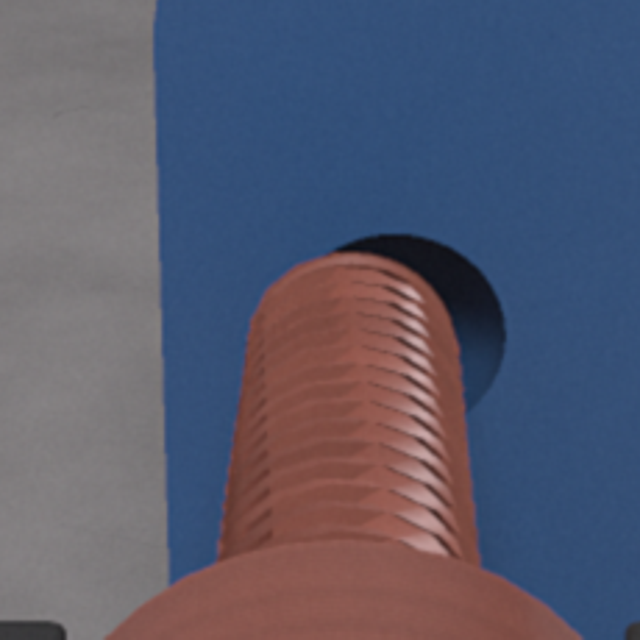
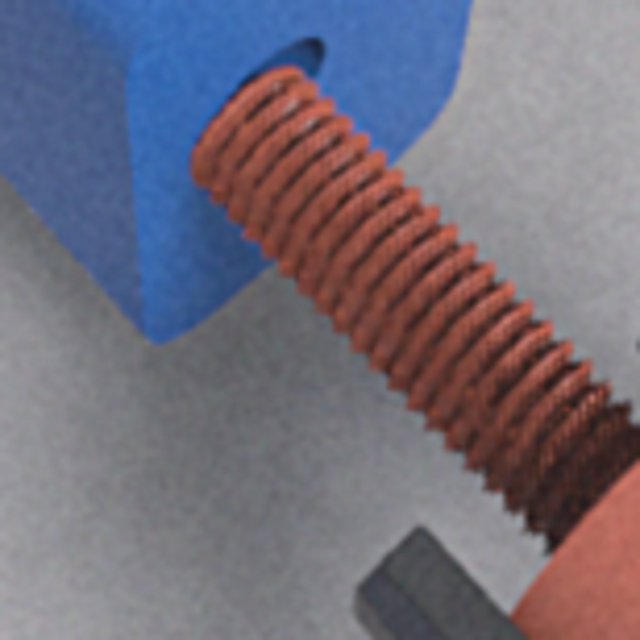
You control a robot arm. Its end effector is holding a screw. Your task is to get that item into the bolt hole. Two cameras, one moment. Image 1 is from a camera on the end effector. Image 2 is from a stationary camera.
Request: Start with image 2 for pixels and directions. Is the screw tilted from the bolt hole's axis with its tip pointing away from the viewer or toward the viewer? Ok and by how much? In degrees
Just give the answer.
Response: 0 degrees
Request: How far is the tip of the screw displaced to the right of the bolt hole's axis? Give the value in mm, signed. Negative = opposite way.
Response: -4.0
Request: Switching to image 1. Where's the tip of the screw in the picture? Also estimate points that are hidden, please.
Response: (351, 346)
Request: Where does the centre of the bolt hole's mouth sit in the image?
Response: (394, 337)
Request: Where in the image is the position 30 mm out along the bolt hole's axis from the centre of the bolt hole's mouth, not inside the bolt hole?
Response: (399, 504)
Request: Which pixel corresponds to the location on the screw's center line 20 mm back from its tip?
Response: (349, 453)
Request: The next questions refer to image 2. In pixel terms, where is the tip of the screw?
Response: (243, 120)
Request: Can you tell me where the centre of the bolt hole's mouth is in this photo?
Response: (265, 98)
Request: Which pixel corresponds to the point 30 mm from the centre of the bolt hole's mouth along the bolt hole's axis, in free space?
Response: (429, 265)
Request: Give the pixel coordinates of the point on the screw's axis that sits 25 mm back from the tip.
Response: (378, 260)
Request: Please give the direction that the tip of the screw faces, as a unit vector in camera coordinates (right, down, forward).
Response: [-0.66, -0.61, 0.44]
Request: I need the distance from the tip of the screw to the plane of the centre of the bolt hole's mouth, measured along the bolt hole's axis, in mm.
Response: 0.2 mm
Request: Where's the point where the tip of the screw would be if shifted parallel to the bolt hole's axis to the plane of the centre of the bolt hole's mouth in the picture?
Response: (242, 119)
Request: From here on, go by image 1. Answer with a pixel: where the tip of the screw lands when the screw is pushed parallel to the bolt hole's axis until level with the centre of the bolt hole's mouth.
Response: (351, 345)
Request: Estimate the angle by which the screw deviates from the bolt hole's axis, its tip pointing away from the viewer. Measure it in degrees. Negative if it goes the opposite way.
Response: 0
